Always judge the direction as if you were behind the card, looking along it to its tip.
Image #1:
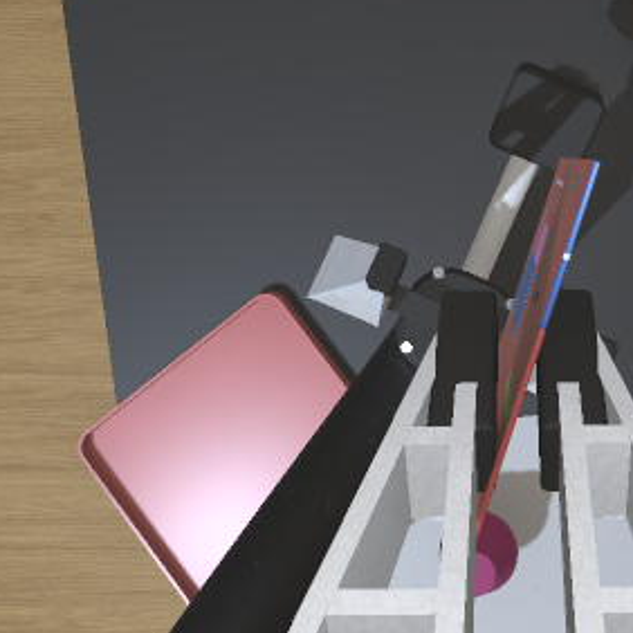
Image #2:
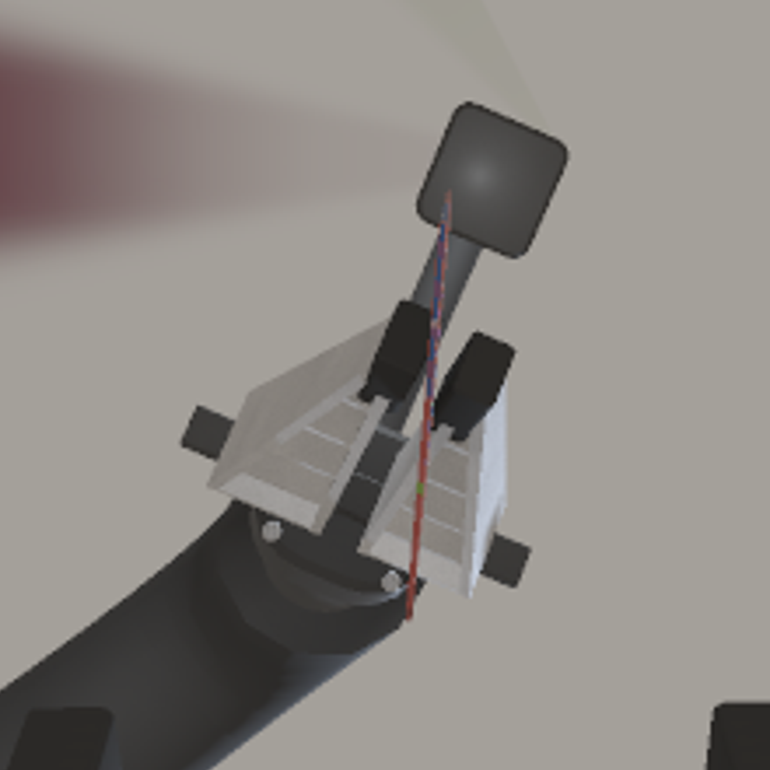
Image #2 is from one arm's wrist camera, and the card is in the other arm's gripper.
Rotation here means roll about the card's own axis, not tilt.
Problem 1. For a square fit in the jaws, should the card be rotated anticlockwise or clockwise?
Anticlockwise
